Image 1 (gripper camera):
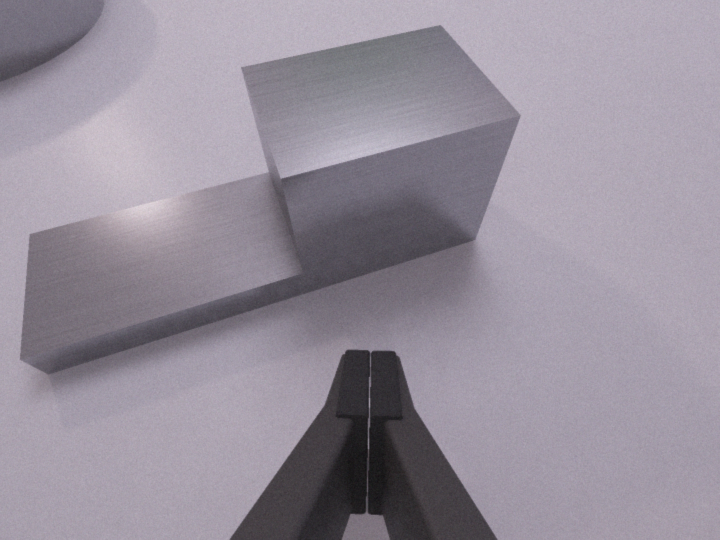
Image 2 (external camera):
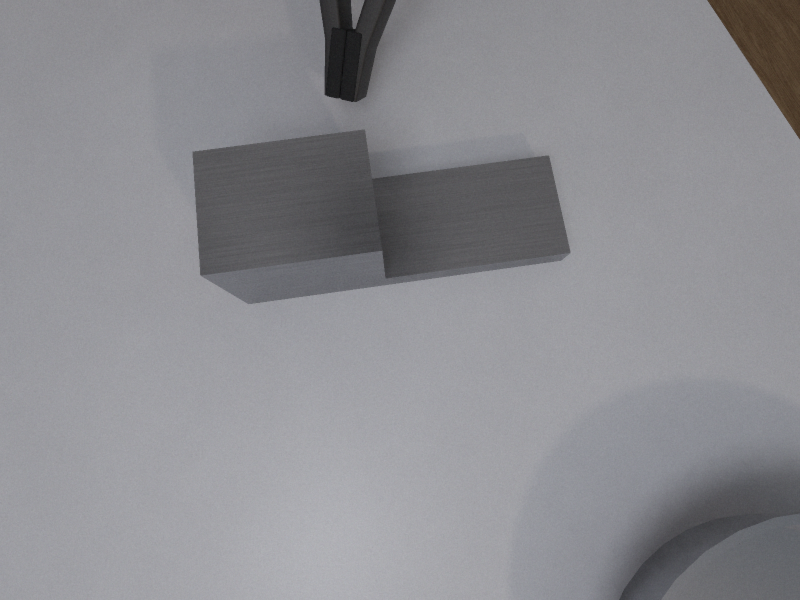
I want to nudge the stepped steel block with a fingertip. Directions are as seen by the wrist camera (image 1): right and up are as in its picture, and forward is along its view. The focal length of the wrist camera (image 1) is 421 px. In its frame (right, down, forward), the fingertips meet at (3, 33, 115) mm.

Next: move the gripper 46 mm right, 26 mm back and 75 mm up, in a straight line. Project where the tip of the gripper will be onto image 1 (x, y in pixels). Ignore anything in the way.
(589, 74)

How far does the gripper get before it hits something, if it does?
All the way
